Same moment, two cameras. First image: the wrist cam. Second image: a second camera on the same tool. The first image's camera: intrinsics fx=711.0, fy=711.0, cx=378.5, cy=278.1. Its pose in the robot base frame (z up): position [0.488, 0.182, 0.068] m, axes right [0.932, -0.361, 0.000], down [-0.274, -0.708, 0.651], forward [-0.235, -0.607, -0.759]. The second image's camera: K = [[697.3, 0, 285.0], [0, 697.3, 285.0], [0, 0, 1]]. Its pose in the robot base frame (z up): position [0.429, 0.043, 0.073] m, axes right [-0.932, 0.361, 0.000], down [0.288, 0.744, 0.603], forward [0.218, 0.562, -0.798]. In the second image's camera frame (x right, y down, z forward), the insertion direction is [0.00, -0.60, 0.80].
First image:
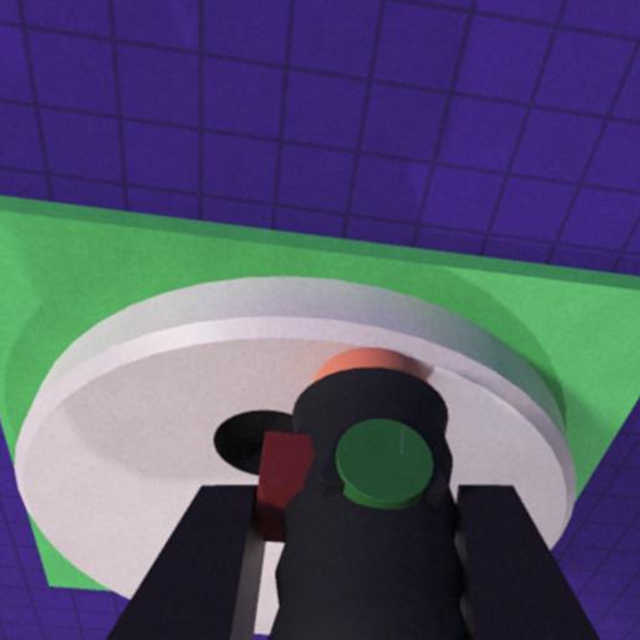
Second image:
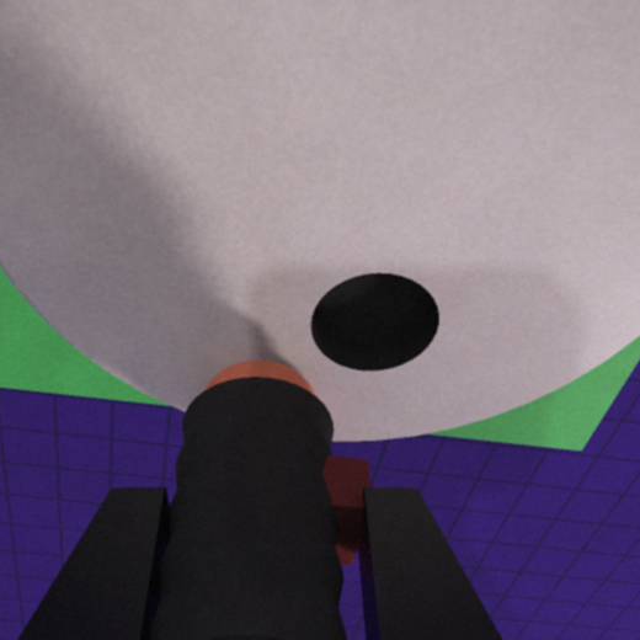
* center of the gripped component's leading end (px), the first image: (370, 385)
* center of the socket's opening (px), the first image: (269, 445)
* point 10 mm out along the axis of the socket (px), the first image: (261, 503)
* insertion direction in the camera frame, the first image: [0.00, -0.65, 0.76]
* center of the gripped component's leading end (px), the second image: (259, 399)
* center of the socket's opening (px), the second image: (374, 324)
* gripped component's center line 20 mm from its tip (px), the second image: (253, 519)
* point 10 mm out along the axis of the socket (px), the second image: (383, 377)
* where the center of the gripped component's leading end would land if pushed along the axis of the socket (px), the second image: (259, 398)
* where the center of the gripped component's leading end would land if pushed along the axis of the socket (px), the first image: (370, 384)
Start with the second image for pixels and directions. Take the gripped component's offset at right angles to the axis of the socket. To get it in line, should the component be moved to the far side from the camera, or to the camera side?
To the camera side, 13.1 mm.
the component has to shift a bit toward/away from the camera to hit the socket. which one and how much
toward, 13.1 mm
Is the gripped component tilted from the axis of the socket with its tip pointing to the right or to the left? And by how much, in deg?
0°
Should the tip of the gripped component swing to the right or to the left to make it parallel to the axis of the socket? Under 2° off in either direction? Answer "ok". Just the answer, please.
ok
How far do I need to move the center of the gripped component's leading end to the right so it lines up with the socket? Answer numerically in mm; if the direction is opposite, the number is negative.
16.5
